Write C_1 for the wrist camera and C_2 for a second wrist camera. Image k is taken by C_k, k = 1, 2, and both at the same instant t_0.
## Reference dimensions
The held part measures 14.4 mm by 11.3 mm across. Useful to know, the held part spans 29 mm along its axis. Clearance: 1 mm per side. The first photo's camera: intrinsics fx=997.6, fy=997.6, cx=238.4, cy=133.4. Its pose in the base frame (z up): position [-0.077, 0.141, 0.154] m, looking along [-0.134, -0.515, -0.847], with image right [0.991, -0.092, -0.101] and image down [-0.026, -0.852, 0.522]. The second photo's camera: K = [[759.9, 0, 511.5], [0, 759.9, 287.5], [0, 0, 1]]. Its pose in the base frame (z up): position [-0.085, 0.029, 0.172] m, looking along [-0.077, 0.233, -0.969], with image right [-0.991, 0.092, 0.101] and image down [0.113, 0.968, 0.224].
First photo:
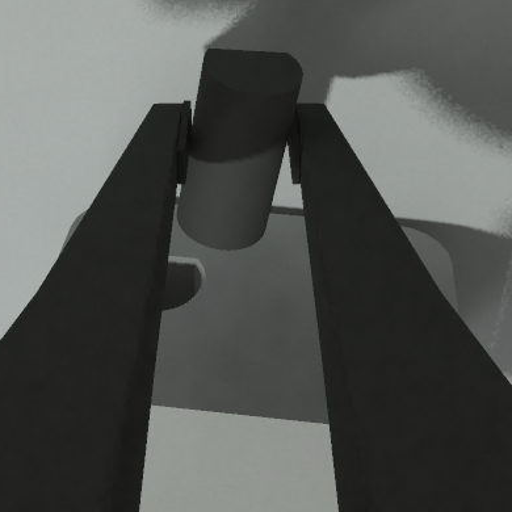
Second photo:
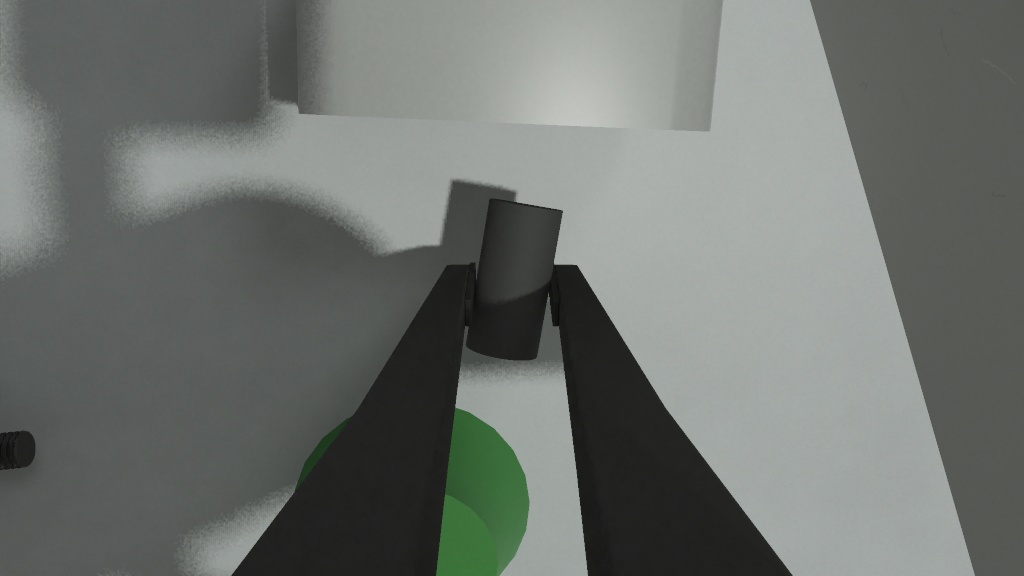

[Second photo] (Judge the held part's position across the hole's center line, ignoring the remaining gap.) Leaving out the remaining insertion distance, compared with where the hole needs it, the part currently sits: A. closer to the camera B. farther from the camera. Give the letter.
A
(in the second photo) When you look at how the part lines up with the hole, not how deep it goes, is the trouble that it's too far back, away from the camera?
No
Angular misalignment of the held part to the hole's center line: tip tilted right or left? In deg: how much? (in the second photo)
7 deg right
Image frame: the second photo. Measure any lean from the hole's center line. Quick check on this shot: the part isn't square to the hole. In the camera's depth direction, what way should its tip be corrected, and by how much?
Toward the camera, 5°
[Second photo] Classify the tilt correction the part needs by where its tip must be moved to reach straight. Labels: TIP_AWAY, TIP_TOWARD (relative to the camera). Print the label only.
TIP_TOWARD
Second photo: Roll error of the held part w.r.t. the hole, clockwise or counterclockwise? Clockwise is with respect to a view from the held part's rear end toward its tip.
counterclockwise
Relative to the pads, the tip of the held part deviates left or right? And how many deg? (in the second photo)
10 deg right
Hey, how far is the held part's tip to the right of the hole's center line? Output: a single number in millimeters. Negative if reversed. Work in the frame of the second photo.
-10.9
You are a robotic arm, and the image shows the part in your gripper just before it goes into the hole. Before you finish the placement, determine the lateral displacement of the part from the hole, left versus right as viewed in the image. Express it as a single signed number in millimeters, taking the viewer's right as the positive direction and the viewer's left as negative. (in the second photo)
-10.9 mm
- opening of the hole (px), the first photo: (153, 275)
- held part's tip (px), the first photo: (221, 219)
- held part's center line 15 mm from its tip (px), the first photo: (237, 144)
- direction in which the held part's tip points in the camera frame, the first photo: [-0.17, 0.80, 0.58]
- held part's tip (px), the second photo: (526, 204)
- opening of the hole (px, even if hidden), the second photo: (587, 125)
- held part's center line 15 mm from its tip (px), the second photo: (513, 280)
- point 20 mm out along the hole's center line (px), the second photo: (580, 227)
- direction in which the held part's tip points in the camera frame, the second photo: [0.17, -0.98, -0.15]
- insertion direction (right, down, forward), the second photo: [0.04, -0.97, -0.22]
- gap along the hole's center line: 15.5 mm
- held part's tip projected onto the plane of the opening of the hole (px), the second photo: (530, 122)
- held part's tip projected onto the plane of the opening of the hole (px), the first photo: (218, 293)
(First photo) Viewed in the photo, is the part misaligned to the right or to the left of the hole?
Right
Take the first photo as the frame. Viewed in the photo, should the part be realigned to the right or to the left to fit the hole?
Left
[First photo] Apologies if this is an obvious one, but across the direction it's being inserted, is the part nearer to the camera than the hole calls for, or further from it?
nearer
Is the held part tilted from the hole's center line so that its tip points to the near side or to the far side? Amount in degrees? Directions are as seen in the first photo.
4 deg to the far side
